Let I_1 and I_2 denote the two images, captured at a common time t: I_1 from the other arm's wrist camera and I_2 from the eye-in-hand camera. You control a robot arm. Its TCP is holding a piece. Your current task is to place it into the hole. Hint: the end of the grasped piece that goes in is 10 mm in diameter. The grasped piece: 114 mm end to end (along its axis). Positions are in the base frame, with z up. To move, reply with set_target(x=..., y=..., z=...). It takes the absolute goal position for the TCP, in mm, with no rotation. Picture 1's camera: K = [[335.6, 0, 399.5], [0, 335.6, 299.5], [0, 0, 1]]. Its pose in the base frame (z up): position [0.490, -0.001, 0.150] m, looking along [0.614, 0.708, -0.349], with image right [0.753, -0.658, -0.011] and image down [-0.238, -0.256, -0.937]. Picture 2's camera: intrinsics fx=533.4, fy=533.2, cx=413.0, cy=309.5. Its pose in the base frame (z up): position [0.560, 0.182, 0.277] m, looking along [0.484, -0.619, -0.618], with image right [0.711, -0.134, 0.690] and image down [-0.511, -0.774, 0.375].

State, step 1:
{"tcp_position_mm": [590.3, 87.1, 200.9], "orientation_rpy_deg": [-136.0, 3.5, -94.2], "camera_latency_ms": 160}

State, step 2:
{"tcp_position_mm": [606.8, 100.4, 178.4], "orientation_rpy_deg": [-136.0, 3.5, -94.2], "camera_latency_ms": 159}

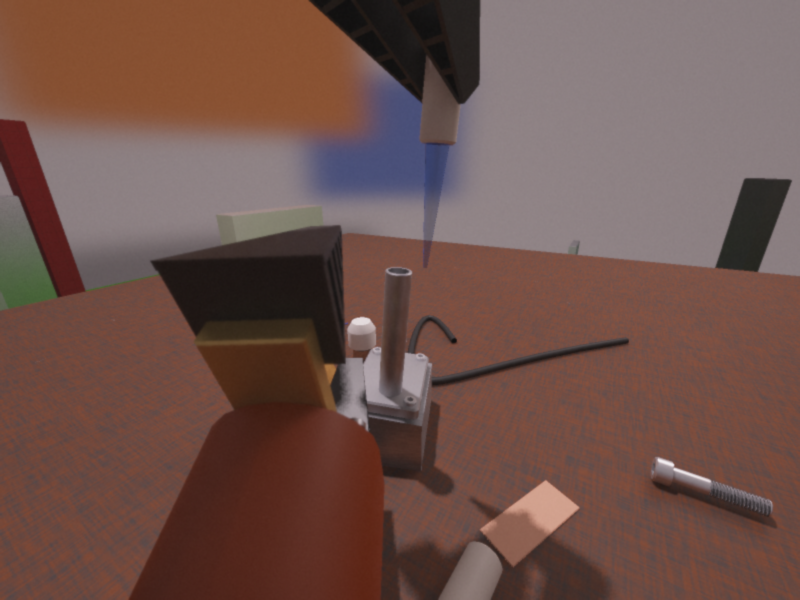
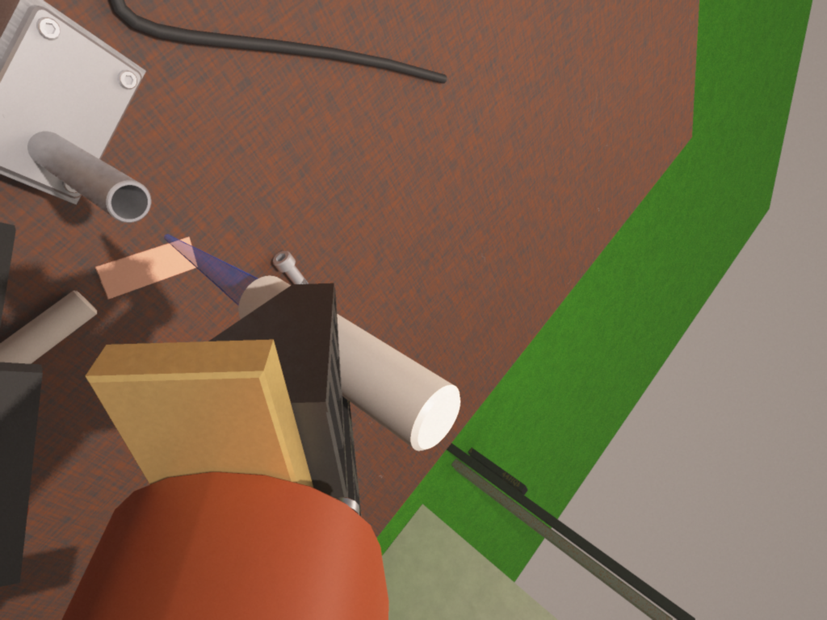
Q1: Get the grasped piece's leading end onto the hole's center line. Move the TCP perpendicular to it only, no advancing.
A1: set_target(x=602.6, y=113.6, z=179.5)
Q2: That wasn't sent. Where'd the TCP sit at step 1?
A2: [590.3, 87.1, 200.9]
